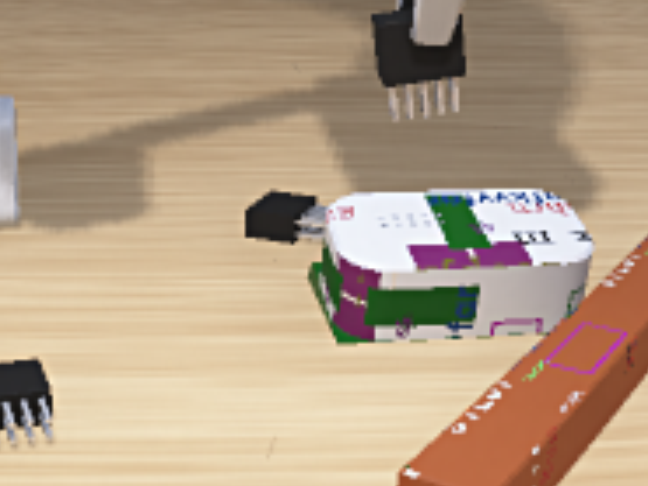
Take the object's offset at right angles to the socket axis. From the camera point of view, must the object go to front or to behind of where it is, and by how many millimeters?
To front, 3.1 mm

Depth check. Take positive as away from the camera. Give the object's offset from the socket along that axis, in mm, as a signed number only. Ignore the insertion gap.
+3.1

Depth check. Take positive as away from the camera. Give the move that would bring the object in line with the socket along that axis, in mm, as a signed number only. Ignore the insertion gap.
-3.1

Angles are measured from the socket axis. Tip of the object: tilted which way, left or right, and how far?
9° to the right

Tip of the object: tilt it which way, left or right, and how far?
9° to the left

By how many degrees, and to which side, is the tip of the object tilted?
9° to the right
